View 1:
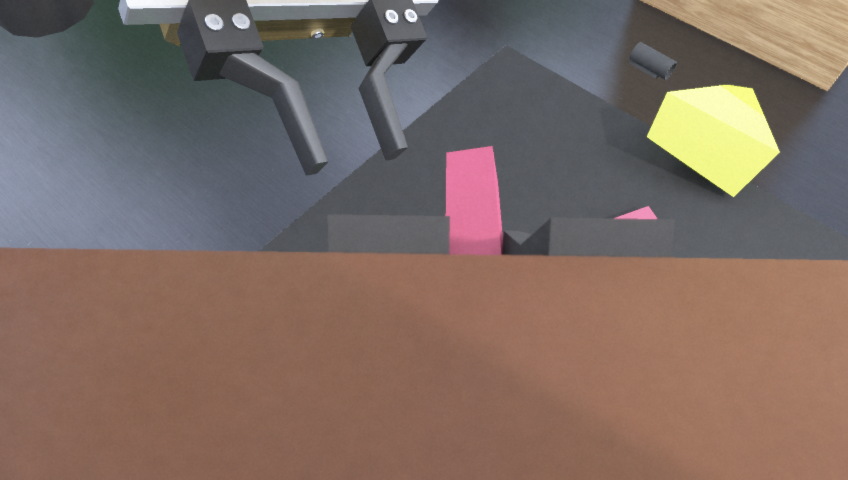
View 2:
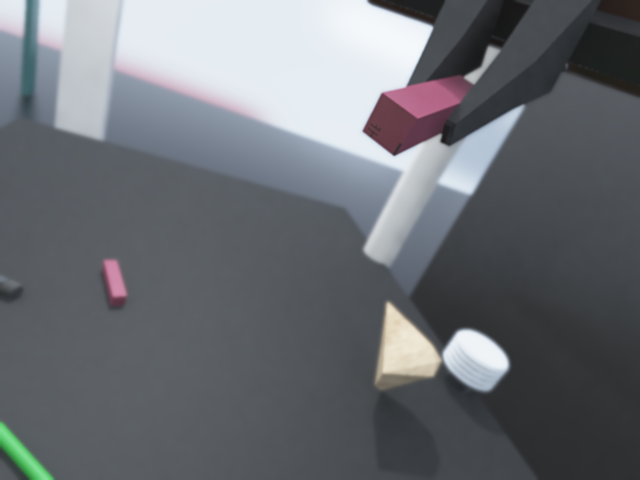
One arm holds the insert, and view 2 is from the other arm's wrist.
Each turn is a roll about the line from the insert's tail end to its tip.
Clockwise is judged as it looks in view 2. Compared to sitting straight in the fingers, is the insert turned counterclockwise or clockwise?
clockwise

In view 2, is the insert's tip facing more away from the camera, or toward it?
toward

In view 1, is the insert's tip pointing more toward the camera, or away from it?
away

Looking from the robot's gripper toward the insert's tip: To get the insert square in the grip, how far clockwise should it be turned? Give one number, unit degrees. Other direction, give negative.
11

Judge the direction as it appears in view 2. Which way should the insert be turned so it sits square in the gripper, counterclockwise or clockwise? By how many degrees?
counterclockwise, 11°
